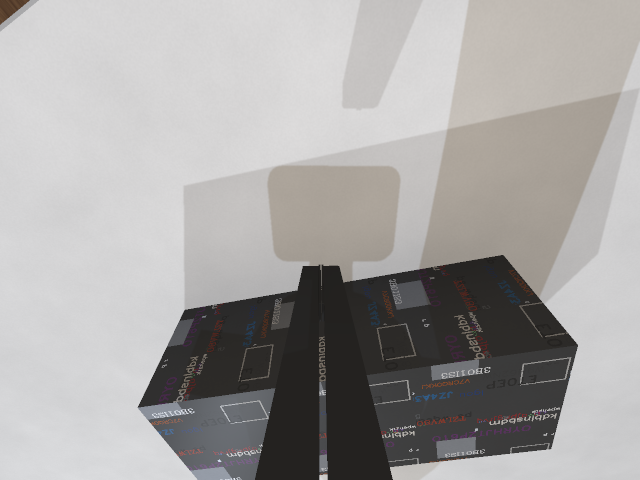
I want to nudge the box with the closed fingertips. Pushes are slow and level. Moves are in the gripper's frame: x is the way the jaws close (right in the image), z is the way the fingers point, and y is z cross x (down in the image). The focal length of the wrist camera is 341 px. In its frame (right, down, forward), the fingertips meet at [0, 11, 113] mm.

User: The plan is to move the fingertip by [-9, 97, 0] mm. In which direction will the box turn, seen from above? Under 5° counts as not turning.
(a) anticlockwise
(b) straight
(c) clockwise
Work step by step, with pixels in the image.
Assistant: The push goes from [321, 272] to [305, 435].
In the image, it goes mostly down.
The center of mass is at [351, 373]. Projected to the push's height, it's at [353, 393].
The push's line passes left of the center of mass.
Pushing down, left of the center of mass, turns it counterclockwise.
Answer: a
